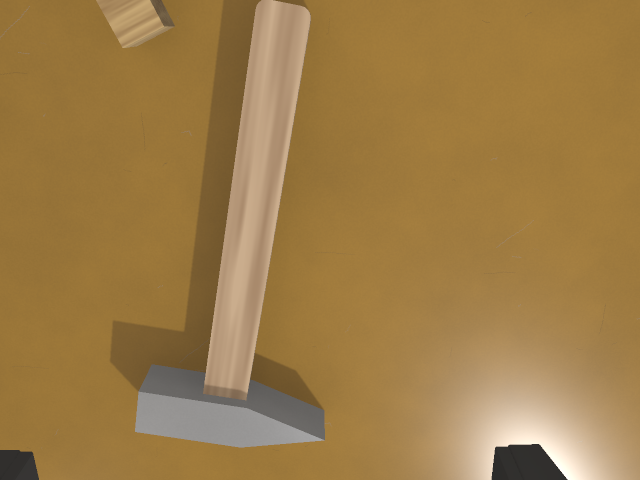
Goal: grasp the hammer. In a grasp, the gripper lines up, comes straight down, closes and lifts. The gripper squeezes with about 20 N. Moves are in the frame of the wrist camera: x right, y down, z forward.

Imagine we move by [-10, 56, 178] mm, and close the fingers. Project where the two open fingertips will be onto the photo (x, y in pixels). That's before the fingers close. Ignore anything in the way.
[199, 441] and [360, 440]

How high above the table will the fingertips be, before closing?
9 mm

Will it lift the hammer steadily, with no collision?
No.
